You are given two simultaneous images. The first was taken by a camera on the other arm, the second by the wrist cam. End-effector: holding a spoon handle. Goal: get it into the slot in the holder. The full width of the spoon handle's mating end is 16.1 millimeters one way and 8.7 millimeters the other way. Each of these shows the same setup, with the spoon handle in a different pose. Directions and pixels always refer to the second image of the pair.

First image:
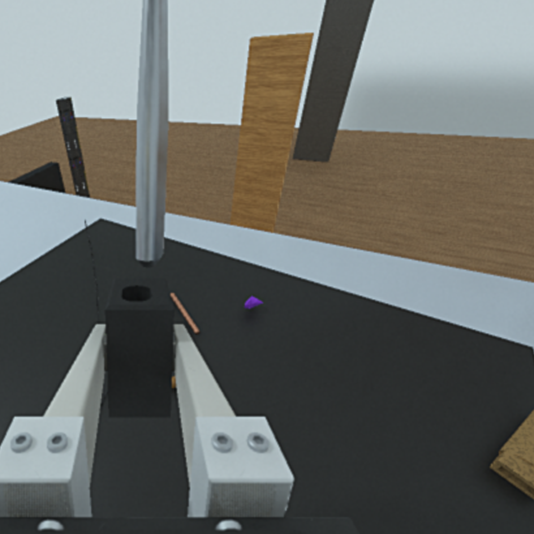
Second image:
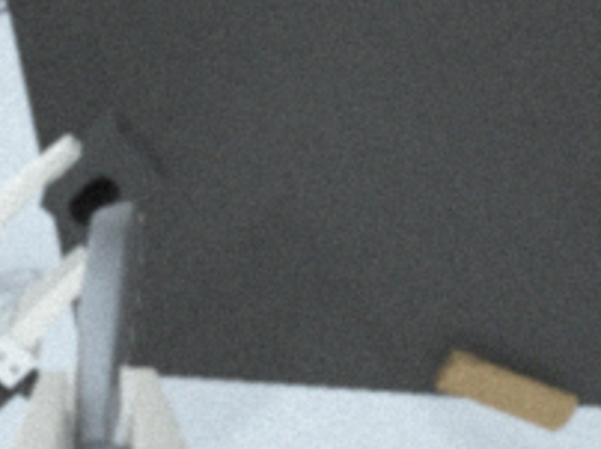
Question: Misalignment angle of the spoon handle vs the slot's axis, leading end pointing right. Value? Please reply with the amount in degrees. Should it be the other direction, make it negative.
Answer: 4
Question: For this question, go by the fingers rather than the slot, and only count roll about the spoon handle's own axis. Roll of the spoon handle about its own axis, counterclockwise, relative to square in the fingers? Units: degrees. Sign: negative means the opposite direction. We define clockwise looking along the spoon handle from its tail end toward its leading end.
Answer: 19
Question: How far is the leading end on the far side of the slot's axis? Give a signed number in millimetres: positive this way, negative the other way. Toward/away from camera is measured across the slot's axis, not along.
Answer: 0.8
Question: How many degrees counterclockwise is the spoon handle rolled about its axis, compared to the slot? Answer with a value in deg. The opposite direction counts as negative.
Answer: -26
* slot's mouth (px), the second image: (94,201)
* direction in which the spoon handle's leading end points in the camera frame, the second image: [0.01, -0.42, 0.91]

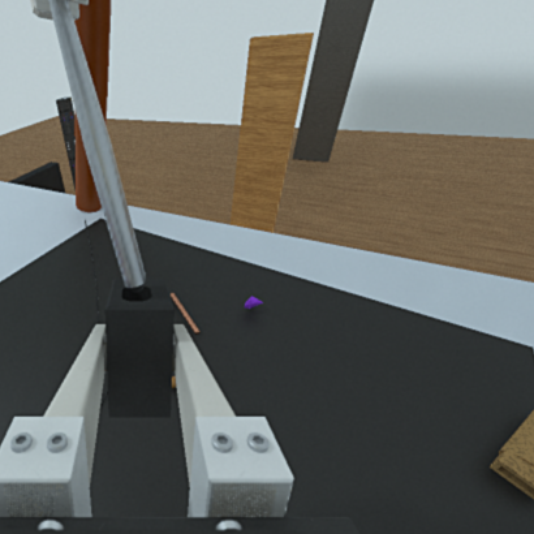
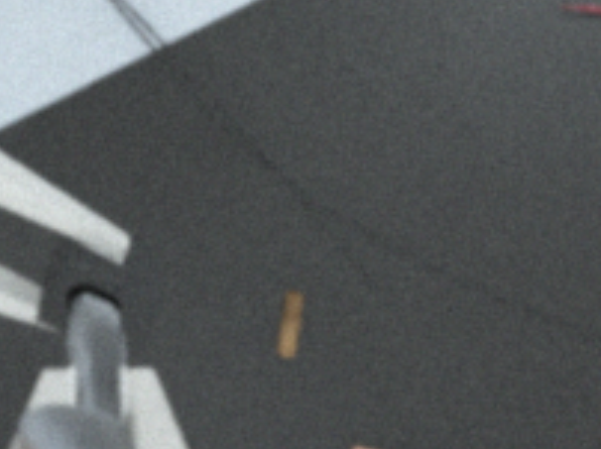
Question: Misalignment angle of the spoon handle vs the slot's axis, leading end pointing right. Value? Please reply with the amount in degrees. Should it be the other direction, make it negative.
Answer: 0
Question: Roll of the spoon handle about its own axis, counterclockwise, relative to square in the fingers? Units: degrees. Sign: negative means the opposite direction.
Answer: -28
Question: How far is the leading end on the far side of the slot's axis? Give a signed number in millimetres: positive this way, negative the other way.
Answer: 0.9
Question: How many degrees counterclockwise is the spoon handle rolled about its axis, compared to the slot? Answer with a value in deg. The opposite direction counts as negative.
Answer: -1
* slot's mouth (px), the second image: (93,305)
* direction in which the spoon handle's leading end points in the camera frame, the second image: [-0.06, -0.09, 0.99]
